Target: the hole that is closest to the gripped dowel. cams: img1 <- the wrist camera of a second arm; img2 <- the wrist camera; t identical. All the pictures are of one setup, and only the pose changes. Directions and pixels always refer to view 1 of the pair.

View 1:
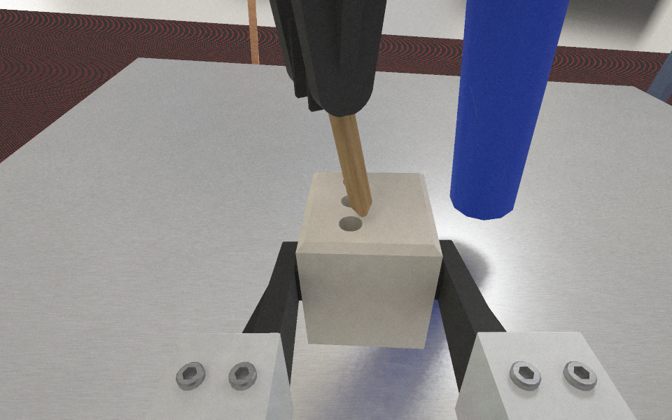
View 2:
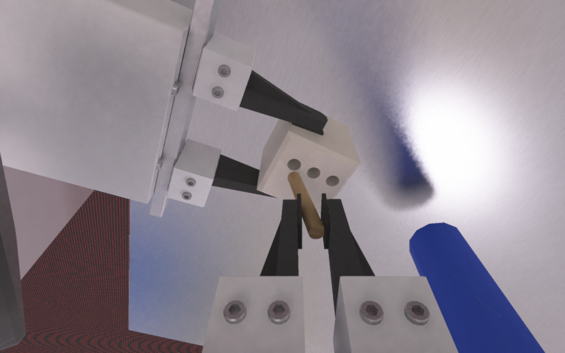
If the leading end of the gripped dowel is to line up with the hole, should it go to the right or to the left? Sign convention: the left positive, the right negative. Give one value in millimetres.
+3.0
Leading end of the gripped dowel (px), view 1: (363, 214)

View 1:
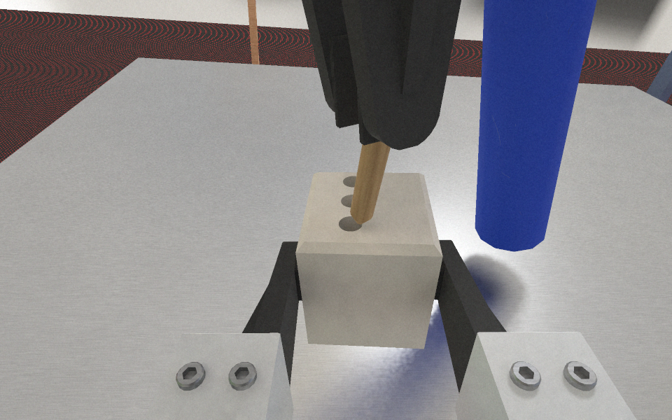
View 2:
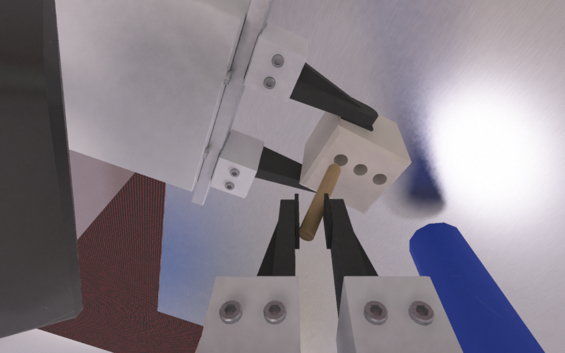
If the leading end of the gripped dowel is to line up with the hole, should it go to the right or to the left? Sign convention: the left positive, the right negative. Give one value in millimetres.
+2.1
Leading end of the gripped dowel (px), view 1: (359, 221)

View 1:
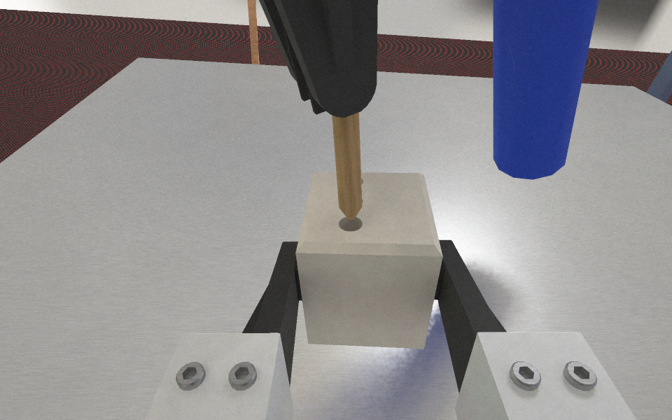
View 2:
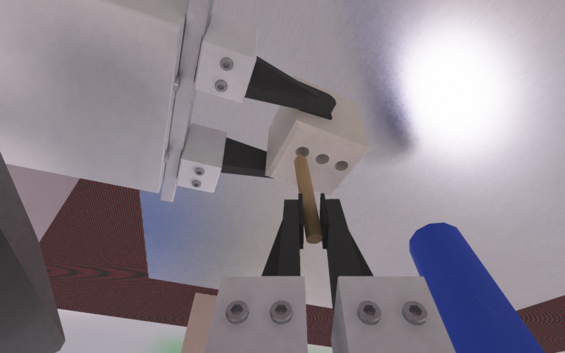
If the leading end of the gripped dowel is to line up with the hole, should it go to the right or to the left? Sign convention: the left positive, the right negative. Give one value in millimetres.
+0.2
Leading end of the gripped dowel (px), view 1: (351, 217)

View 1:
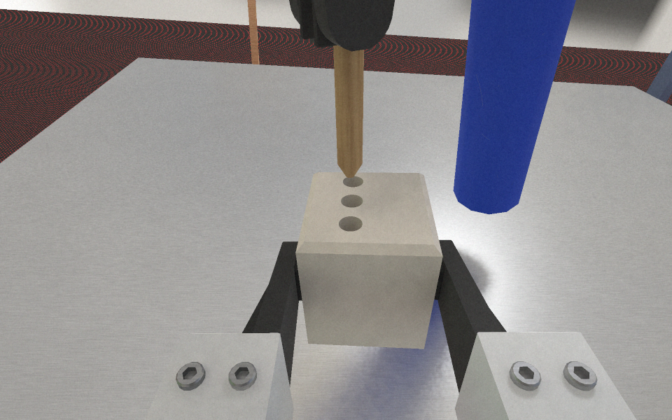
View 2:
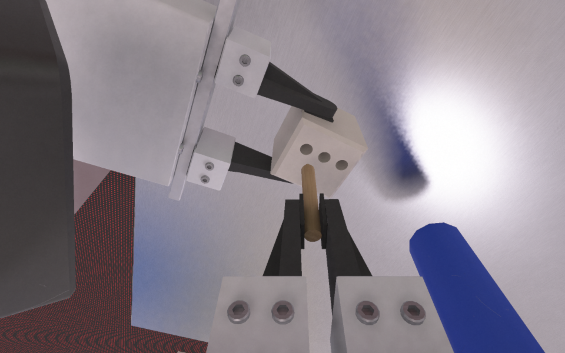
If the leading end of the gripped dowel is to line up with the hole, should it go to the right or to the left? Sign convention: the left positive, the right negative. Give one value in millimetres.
0.0
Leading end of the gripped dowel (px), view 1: (350, 175)

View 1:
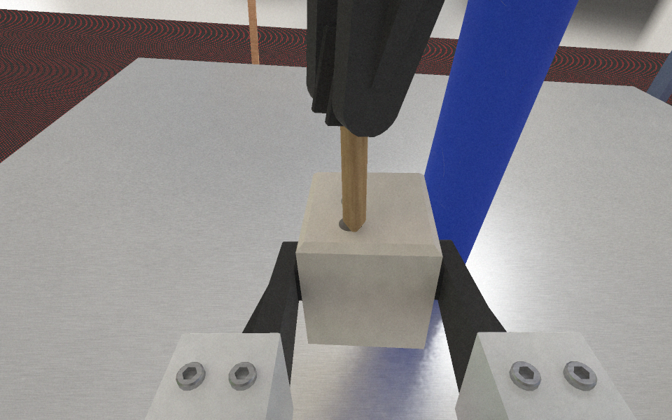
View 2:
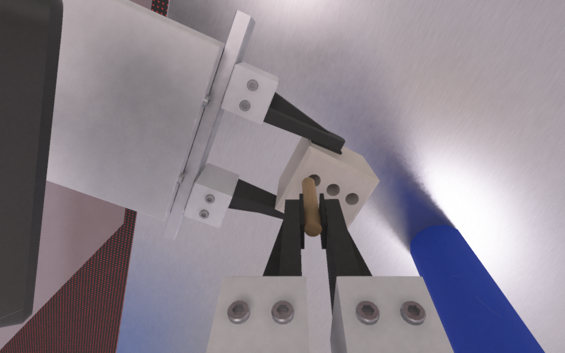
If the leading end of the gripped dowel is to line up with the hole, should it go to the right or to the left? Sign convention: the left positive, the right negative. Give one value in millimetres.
+0.9
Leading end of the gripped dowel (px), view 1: (354, 229)

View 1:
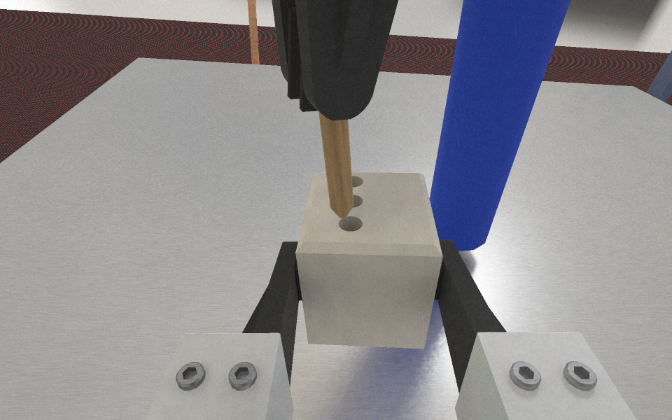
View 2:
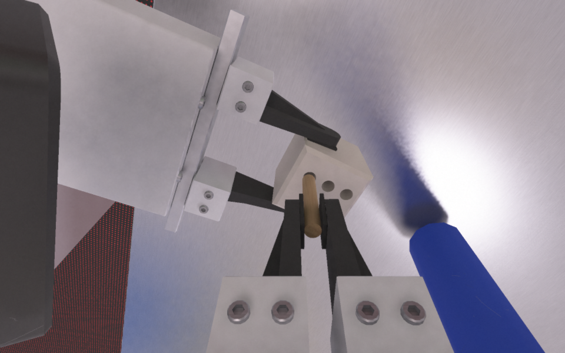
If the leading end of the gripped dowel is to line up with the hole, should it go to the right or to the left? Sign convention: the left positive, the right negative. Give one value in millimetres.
-1.7
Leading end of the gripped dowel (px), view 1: (342, 215)
